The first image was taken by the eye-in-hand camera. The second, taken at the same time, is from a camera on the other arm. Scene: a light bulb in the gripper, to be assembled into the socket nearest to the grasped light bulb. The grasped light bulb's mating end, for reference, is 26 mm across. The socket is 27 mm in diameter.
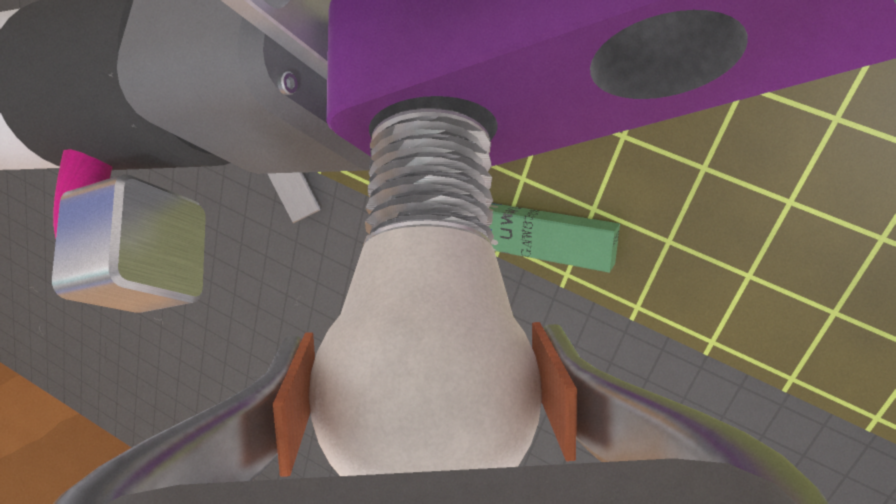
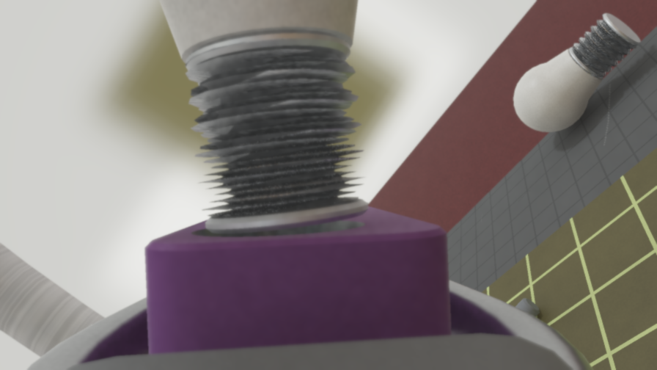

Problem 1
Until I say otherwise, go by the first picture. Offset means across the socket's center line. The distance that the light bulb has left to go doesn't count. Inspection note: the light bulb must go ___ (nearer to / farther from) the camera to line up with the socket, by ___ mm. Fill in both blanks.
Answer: Nearer to, 2.0 mm
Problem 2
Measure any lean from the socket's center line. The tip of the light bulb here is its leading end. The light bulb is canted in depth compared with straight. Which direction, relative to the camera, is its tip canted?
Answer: Away from the camera
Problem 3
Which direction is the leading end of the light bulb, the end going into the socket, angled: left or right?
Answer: right
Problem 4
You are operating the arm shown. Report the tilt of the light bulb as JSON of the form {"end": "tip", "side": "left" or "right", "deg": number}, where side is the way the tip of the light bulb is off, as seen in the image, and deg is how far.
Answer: {"end": "tip", "side": "right", "deg": 2.7}
